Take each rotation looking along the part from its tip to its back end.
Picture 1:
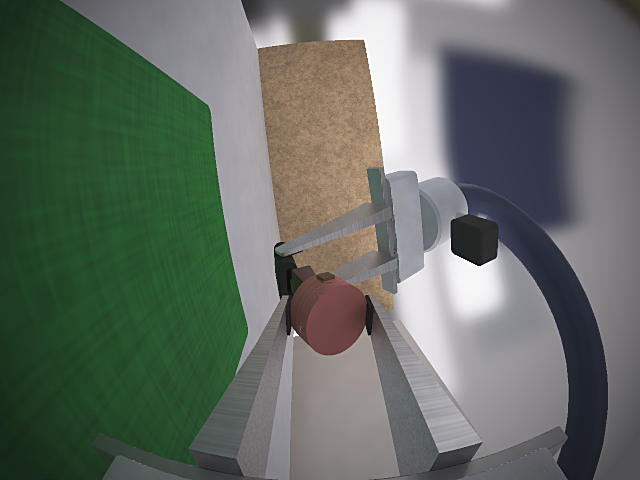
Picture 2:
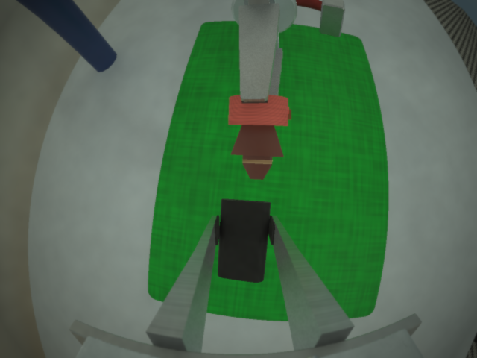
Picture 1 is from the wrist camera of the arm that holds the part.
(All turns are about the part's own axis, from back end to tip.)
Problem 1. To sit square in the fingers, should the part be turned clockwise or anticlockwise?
Anticlockwise
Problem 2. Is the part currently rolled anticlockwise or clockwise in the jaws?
Clockwise
